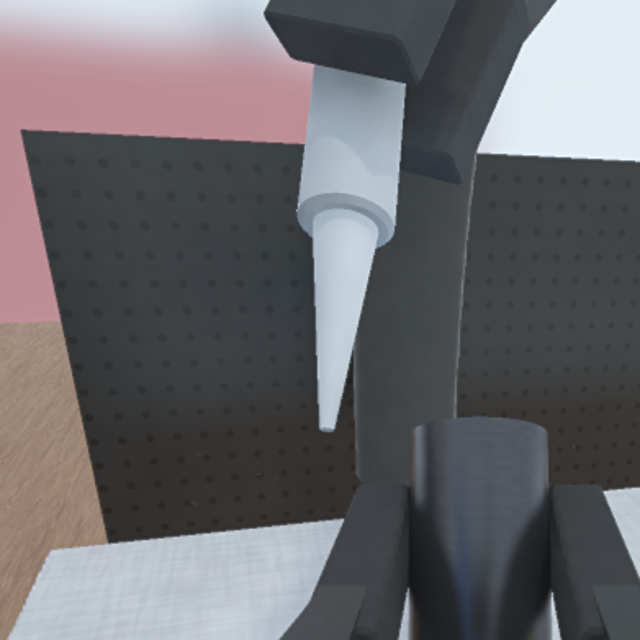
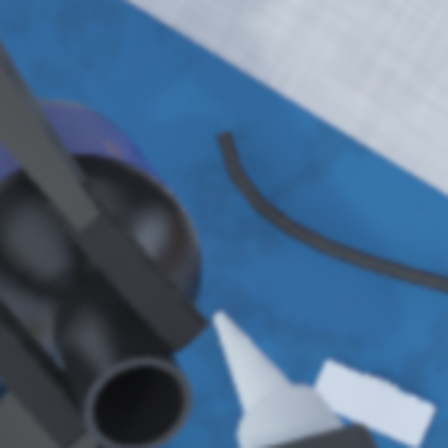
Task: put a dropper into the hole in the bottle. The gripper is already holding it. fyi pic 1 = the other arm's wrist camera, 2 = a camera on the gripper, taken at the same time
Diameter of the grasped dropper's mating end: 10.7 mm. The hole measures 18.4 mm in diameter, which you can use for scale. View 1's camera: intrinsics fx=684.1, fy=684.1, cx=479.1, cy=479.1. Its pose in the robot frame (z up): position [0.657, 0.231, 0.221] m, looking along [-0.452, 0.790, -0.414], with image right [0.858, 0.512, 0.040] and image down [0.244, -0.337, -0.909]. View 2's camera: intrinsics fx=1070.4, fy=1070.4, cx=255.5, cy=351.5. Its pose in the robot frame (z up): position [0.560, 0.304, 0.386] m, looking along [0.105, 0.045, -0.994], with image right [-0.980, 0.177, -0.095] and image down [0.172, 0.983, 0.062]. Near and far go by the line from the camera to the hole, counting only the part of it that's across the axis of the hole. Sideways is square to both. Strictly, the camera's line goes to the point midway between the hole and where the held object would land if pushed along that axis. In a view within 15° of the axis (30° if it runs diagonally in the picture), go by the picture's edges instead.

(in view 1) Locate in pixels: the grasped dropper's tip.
[326, 429]
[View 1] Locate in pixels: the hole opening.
[479, 435]
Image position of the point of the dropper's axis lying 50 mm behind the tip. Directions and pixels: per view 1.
[353, 149]
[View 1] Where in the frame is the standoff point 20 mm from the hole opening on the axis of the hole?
[478, 316]
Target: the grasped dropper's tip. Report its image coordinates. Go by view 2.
[219, 317]
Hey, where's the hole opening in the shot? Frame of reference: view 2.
[139, 406]
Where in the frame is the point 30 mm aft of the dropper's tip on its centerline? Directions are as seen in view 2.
[272, 405]
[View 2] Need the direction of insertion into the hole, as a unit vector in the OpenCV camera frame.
[-0.33, -0.46, 0.82]
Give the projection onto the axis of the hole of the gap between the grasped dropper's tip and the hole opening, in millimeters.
0.2 mm
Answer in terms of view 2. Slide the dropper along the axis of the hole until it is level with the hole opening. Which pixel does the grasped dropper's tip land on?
[219, 317]
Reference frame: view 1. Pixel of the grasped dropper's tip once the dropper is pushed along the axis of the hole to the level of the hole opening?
[326, 431]
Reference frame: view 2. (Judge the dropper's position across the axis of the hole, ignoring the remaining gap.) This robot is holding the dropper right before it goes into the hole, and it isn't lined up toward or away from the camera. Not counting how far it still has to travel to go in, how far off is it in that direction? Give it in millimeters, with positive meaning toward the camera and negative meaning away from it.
+8.7 mm
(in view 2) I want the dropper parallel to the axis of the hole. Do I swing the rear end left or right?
right
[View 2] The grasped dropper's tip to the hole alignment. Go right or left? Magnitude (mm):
left, 21.9 mm
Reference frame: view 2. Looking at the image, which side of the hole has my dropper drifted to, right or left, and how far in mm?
Right, 21.9 mm
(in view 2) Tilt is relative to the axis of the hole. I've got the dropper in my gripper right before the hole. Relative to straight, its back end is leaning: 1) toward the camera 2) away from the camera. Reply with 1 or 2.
2
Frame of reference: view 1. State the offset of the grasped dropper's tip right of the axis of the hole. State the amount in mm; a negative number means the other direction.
-23.6
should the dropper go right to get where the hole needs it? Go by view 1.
yes
